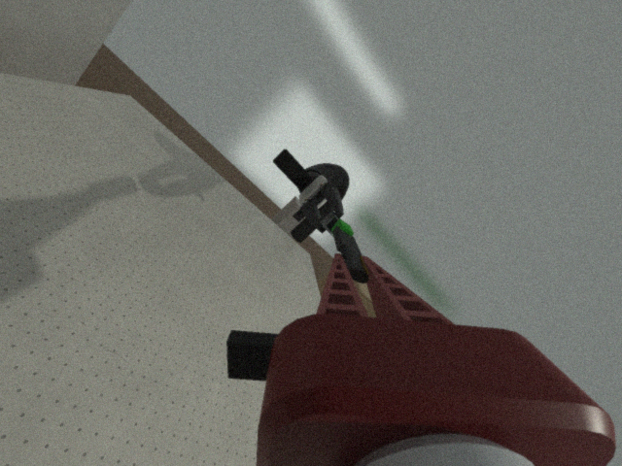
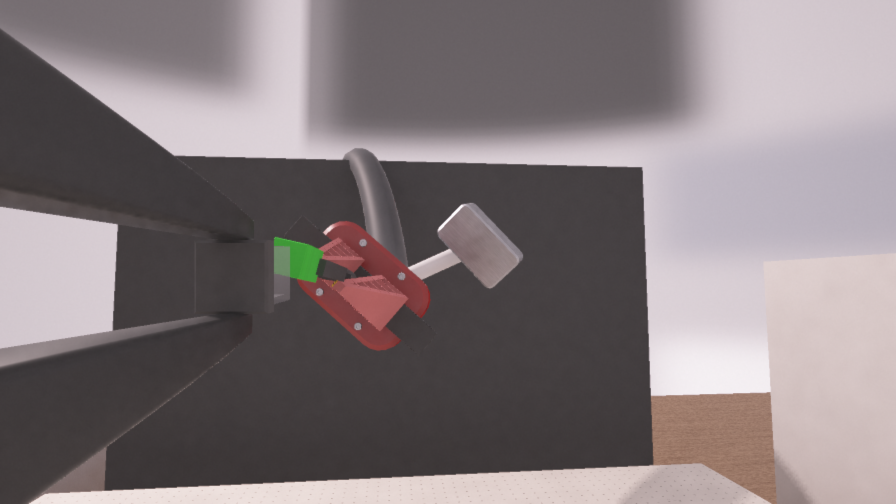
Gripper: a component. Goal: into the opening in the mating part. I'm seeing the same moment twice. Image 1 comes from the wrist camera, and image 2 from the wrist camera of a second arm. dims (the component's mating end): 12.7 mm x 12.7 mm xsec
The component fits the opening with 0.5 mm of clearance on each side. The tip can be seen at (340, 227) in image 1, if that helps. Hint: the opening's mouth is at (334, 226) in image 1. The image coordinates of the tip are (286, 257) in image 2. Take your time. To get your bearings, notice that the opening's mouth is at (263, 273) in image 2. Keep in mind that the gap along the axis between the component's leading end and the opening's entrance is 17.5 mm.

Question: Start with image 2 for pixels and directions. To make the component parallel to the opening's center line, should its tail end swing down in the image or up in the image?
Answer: up
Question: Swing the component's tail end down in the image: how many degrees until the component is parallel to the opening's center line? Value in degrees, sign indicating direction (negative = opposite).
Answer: -7
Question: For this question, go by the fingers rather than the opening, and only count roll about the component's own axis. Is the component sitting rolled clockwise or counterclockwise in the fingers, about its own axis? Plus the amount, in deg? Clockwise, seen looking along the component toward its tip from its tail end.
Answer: clockwise, 28°
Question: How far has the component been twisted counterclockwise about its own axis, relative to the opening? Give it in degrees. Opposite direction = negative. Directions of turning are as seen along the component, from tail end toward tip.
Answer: 13
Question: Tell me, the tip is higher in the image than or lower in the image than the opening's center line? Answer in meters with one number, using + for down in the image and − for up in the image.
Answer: -0.0044
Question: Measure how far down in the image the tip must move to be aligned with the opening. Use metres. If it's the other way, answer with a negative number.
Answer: 0.0044
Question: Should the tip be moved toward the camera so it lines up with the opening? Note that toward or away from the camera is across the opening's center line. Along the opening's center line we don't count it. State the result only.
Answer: no
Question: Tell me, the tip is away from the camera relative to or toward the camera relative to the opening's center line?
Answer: toward
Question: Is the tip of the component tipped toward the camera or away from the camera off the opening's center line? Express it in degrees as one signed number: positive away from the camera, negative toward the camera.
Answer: 1
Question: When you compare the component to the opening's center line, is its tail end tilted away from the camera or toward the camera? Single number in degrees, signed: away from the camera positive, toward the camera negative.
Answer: -1
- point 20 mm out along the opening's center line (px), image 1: (338, 232)
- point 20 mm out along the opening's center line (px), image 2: (283, 270)
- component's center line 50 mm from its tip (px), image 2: (324, 270)
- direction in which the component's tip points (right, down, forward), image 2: [-0.03, -0.13, -0.99]
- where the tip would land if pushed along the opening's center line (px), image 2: (269, 258)
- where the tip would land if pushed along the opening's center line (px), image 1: (336, 222)
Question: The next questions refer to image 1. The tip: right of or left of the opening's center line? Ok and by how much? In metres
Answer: right, 0.0021 m
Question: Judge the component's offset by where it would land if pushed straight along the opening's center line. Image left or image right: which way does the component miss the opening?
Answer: Image right
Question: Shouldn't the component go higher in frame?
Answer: No
